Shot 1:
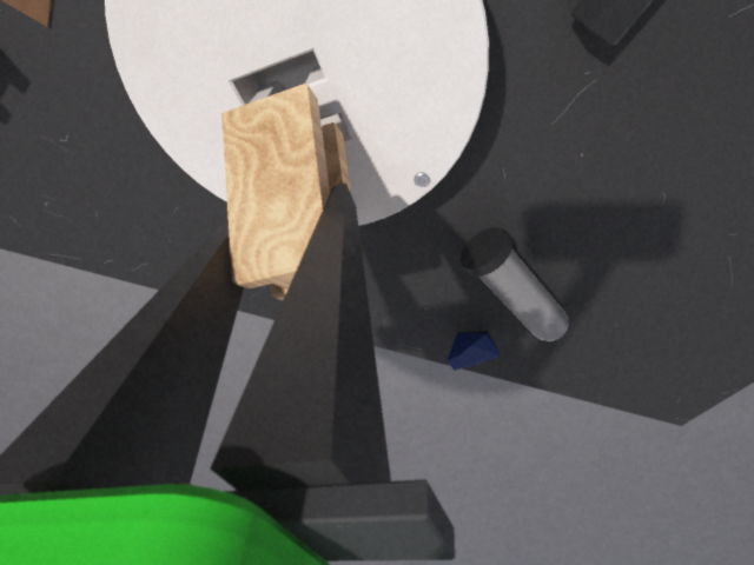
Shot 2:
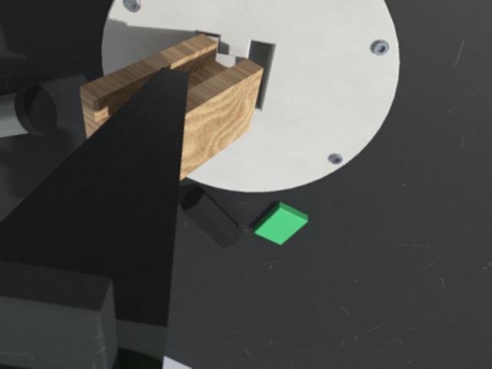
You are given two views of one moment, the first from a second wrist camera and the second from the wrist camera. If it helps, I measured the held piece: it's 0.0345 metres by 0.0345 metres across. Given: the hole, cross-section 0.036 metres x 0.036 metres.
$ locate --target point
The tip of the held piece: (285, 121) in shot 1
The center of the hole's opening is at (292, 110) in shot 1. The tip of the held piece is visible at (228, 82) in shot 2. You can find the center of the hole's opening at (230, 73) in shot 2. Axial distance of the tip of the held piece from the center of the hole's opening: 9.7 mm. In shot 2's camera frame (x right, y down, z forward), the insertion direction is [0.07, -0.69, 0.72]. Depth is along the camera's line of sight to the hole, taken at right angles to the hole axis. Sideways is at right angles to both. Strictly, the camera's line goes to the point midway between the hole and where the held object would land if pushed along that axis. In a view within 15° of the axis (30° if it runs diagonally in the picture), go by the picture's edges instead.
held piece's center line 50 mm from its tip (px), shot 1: (298, 240)
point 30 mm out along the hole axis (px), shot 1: (274, 146)
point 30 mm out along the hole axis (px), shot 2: (223, 108)
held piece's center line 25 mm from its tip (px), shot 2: (191, 103)
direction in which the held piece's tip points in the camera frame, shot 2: [0.60, -0.51, 0.61]
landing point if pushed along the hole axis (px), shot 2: (230, 72)
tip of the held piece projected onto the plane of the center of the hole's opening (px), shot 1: (291, 111)

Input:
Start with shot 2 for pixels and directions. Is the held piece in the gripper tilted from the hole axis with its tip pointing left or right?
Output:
right

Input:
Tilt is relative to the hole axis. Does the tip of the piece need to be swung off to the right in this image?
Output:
No.
